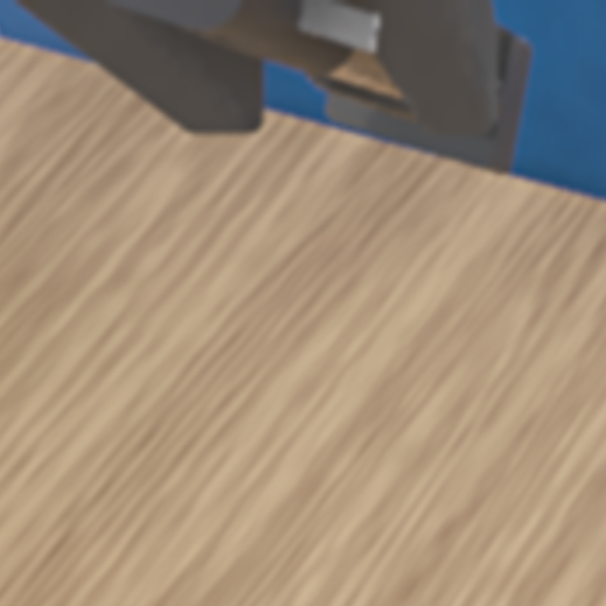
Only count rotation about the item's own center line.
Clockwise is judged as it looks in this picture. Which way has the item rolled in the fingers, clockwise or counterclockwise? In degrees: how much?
Clockwise, 17°

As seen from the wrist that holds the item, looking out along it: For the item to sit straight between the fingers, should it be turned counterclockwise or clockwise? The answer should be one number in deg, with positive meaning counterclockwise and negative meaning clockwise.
17

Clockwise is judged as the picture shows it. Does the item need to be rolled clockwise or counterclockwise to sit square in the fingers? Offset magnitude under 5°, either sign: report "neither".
Counterclockwise
